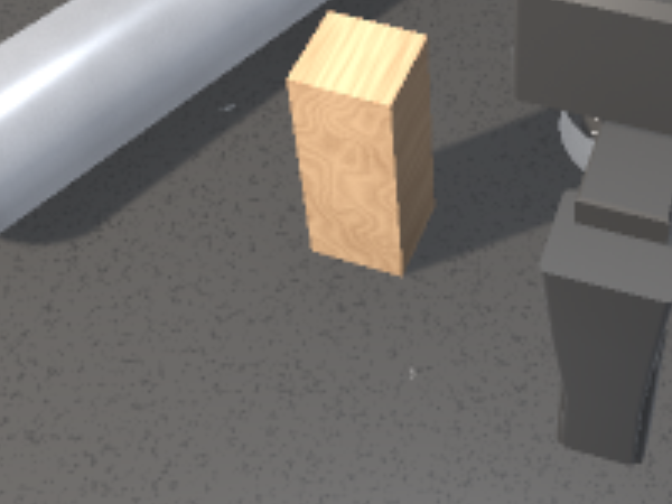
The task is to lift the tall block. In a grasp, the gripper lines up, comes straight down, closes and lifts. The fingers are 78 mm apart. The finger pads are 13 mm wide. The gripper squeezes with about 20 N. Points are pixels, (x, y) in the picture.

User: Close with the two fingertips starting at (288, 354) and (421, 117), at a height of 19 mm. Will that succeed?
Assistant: Yes.
